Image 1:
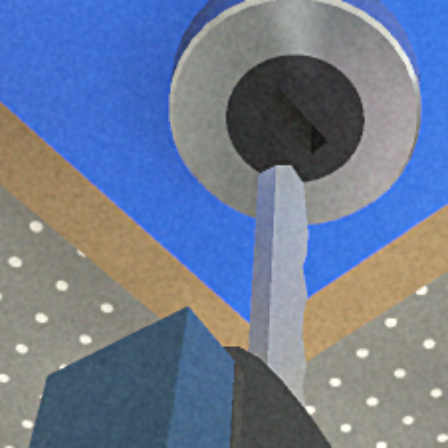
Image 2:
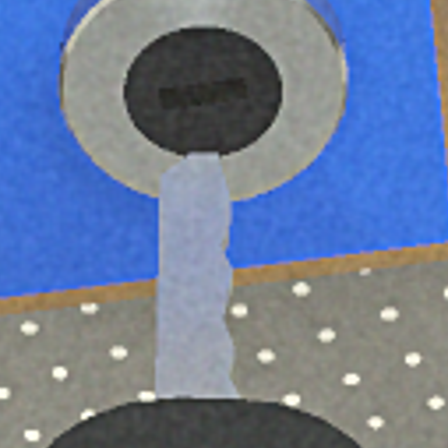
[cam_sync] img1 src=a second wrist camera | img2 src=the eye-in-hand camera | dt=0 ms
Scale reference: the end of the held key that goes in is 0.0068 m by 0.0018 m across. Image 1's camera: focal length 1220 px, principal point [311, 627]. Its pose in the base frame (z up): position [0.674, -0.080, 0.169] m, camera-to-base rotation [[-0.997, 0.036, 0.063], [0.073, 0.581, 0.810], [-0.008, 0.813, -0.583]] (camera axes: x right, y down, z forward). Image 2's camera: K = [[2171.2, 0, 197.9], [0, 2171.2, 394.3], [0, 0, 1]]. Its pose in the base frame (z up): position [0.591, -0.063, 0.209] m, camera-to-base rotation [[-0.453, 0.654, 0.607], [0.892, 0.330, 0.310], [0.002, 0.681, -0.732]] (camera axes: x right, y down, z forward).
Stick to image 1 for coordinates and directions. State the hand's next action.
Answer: Twist the held key 9.7° anticlockwise, as seen from its tail end. Then push it straight in.
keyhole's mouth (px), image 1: [295, 121]
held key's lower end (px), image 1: [288, 179]
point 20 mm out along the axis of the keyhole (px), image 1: [291, 260]
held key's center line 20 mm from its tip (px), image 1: [283, 331]
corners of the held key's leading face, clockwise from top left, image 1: [273, 174], [291, 165], [303, 183], [286, 192]
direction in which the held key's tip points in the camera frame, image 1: [0.01, -0.81, 0.58]
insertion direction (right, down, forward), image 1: [0.01, -0.81, 0.58]
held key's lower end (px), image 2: [204, 162]
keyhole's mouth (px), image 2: [203, 93]
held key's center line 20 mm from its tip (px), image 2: [204, 332]
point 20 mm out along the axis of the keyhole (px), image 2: [204, 251]
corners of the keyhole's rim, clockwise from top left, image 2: [157, 88], [244, 77], [248, 98], [162, 109]
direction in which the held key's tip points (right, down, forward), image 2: [0.00, -0.68, 0.73]
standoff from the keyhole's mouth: 8.4 mm
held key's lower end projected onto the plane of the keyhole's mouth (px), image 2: [203, 99]
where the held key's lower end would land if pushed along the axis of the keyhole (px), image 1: [290, 124]
